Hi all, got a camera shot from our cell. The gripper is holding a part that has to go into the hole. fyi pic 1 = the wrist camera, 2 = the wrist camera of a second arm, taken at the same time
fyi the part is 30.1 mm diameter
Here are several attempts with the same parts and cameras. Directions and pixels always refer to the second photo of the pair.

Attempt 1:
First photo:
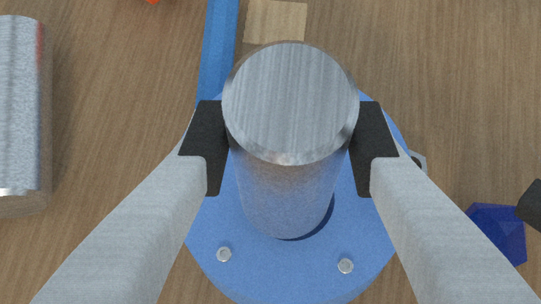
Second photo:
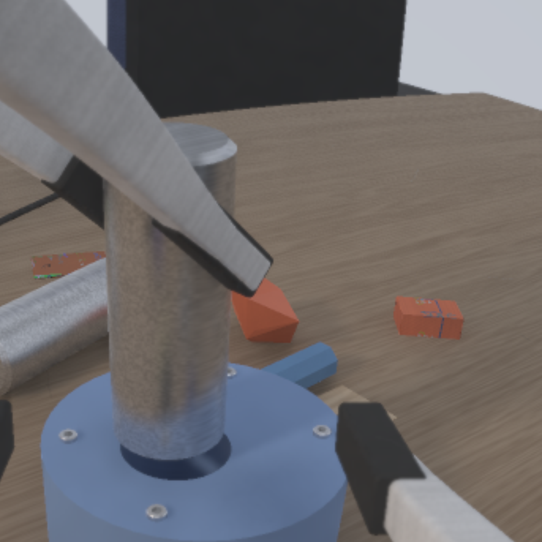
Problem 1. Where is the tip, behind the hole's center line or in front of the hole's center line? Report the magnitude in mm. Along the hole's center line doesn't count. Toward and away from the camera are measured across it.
Behind, 0.9 mm
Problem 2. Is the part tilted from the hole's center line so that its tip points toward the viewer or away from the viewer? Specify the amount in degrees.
Away, 3 degrees
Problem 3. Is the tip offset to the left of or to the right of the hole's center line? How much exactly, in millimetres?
Left, 2.0 mm
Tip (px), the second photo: (169,430)
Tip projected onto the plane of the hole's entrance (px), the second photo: (168,444)
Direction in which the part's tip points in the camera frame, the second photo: [-0.01, 0.82, 0.57]

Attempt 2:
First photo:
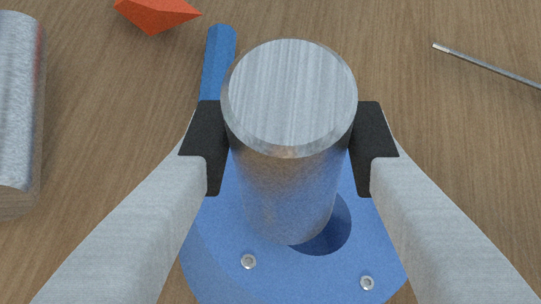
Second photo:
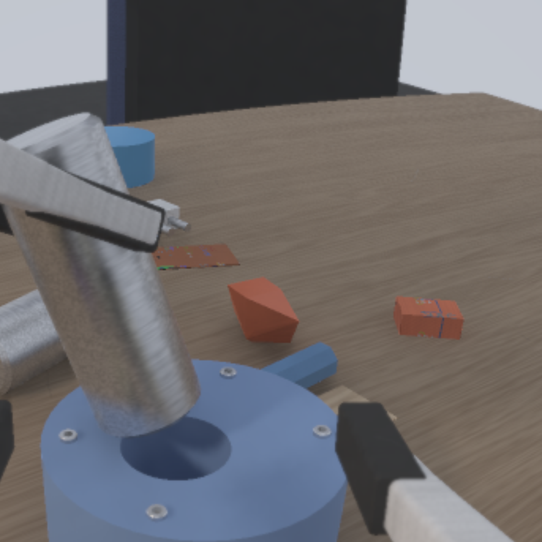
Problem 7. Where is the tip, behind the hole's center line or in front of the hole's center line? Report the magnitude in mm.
Behind, 7.4 mm
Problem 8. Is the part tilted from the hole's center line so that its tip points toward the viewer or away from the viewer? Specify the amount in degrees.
Toward, 2 degrees
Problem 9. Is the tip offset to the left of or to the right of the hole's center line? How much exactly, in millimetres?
Left, 6.9 mm
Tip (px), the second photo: (151,409)
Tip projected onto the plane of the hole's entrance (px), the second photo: (151,430)
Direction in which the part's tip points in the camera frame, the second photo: [0.32, 0.82, 0.47]
